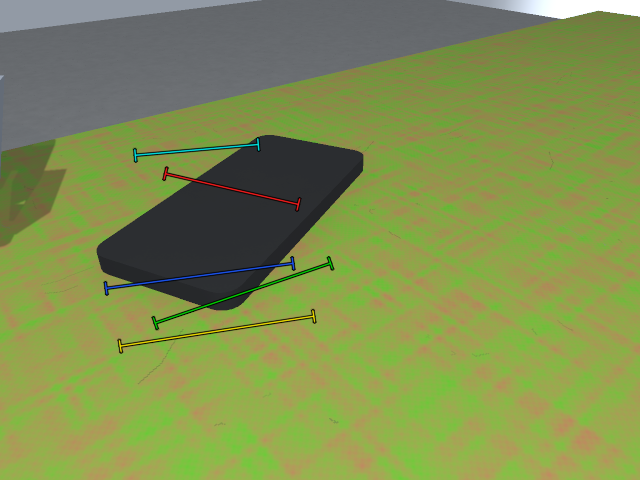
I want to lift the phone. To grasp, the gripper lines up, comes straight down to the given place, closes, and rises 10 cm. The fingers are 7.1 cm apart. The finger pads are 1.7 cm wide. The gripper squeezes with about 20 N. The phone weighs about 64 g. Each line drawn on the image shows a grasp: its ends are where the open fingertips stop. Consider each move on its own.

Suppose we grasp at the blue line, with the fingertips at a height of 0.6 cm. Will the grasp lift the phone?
No

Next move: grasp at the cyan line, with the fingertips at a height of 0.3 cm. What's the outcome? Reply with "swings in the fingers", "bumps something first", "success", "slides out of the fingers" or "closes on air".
bumps something first
